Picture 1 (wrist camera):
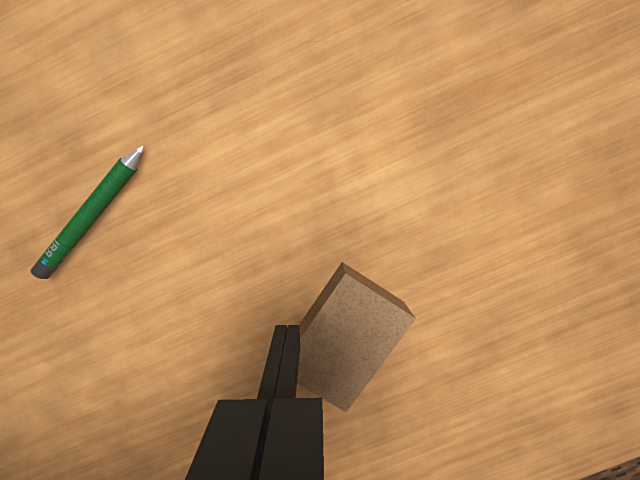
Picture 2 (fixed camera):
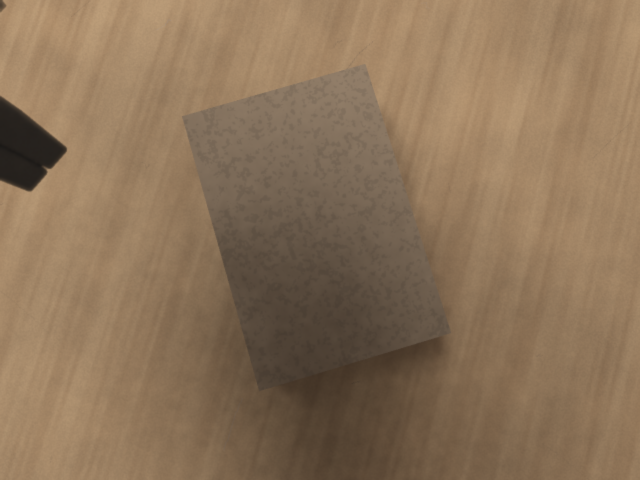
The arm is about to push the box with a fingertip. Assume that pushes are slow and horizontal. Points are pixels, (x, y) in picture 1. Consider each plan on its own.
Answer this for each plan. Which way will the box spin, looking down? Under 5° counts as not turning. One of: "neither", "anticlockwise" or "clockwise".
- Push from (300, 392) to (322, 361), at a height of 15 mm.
neither
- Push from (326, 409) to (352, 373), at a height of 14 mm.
anticlockwise
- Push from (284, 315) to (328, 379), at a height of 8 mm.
anticlockwise
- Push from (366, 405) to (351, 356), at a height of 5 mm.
clockwise
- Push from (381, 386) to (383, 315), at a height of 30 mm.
anticlockwise
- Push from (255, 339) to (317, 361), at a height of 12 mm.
anticlockwise
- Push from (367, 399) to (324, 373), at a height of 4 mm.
clockwise
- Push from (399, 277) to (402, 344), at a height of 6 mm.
clockwise
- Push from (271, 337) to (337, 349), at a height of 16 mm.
anticlockwise
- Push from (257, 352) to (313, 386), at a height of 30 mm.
anticlockwise
